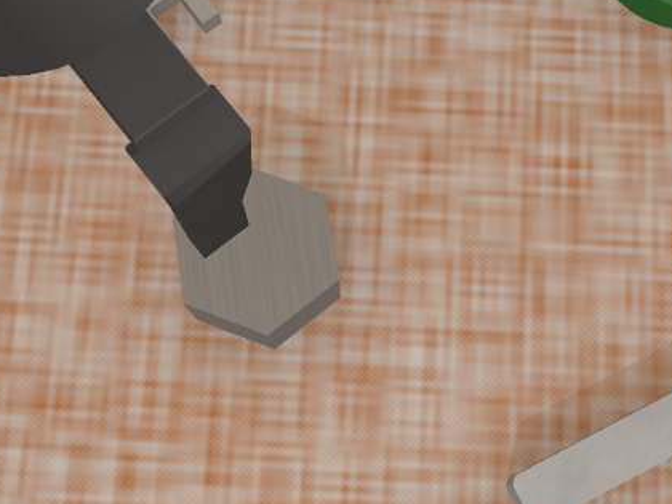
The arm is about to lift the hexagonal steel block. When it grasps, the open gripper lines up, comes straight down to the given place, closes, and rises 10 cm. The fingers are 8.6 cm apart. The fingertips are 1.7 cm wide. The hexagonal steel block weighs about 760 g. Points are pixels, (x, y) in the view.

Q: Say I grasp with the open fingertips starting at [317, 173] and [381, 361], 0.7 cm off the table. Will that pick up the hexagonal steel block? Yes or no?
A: No
